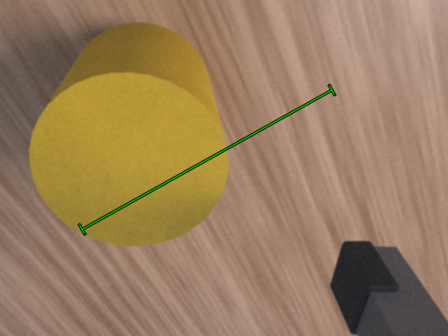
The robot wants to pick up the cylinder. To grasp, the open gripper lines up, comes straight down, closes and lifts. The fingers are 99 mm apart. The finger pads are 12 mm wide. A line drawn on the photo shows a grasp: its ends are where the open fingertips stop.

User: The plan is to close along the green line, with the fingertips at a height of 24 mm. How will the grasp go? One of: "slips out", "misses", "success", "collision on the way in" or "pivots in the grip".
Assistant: slips out
